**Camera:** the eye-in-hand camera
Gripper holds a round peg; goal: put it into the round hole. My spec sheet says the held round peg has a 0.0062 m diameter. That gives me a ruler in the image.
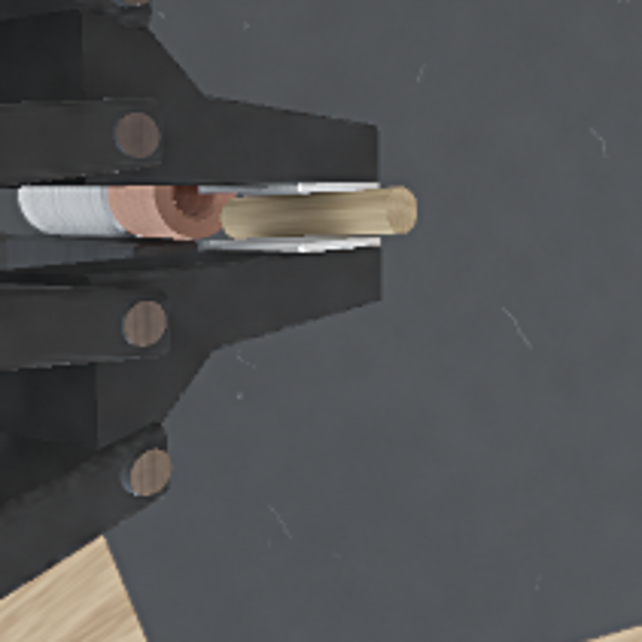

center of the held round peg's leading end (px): (238, 218)
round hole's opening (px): (197, 191)
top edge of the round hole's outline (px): (196, 168)
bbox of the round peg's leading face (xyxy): [221, 197, 255, 238]
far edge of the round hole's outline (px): (217, 192)
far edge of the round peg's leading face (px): (255, 217)
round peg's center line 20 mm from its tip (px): (338, 213)
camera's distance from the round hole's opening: 15.2 cm
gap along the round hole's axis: 9.5 mm
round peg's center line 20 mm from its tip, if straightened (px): (338, 218)
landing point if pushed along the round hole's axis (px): (195, 217)
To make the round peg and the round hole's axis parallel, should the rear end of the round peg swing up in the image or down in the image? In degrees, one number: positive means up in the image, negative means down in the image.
-2
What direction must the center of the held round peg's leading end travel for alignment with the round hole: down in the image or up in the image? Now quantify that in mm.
4.0 mm up
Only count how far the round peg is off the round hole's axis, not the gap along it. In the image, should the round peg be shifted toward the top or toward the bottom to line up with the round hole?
Toward the top
